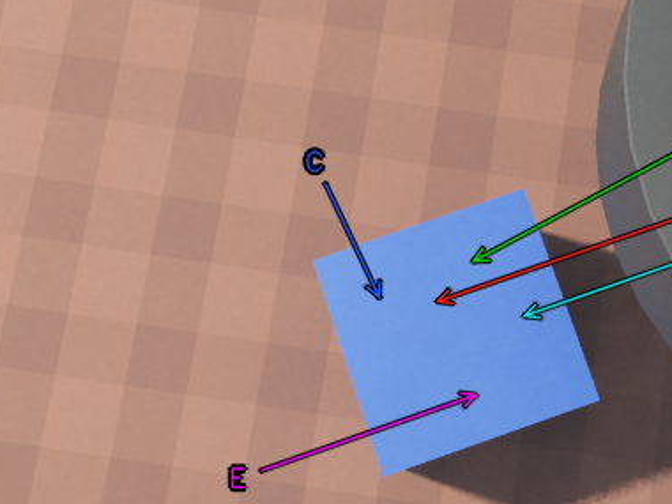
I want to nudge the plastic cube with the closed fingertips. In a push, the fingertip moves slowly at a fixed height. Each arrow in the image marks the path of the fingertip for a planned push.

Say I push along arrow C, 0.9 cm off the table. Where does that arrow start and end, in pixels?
From [325, 183] to [379, 296]

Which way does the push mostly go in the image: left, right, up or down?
down

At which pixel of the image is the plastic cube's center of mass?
[457, 337]

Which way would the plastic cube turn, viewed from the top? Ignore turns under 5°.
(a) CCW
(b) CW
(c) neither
a
